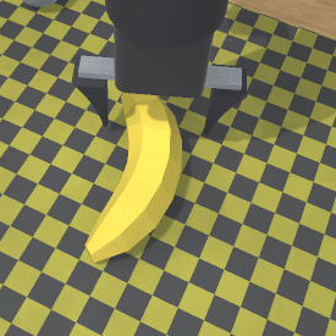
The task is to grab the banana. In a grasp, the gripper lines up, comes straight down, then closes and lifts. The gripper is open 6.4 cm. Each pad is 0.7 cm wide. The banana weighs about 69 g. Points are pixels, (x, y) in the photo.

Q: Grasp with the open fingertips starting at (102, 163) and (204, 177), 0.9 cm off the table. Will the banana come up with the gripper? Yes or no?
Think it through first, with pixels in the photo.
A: Way in: clear.
The fingers overlap it by 2.0 cm from their tips.
Width at the pads: 3.4 cm
Once gripped, the pads press on it head-on.
Weight: about 69 g
Center of mass: (144, 164), 0.6 cm horizontally from the middle of where it's gripped
The pads can hold that.
Answer: Yes
